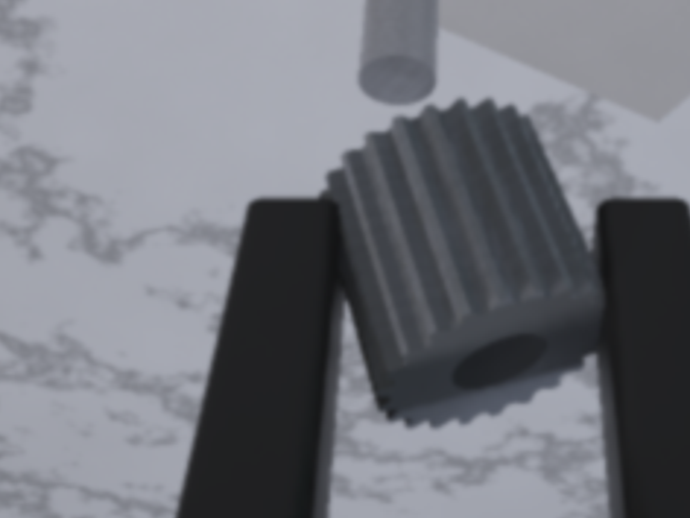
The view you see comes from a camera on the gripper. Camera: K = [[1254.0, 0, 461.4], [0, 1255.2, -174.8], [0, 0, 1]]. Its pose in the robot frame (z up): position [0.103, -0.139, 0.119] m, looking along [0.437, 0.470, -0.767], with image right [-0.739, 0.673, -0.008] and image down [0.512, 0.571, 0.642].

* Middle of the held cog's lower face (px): (430, 171)
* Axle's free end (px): (397, 81)
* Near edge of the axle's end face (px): (398, 55)
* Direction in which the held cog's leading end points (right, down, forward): [-0.32, -0.64, 0.70]
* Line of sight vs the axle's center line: 52°
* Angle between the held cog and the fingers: 19°
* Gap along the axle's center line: 11.4 mm
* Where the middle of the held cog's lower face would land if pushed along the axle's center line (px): (433, 78)
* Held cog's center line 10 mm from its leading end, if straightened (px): (427, 264)
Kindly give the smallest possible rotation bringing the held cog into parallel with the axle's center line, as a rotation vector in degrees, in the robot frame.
[15, 12, 0]
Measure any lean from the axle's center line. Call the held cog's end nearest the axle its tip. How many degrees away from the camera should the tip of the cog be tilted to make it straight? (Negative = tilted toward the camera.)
2°
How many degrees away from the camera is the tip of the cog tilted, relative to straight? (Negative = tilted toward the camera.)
-2°
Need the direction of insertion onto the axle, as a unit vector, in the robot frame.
[0.00, 0.00, -1.00]
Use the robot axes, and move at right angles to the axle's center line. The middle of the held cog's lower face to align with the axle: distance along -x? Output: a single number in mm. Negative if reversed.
-3.1
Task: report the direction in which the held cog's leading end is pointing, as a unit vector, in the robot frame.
[0.21, -0.26, -0.94]
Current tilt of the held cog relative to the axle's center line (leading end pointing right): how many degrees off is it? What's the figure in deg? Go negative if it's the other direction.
-19
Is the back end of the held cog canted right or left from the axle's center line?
Right
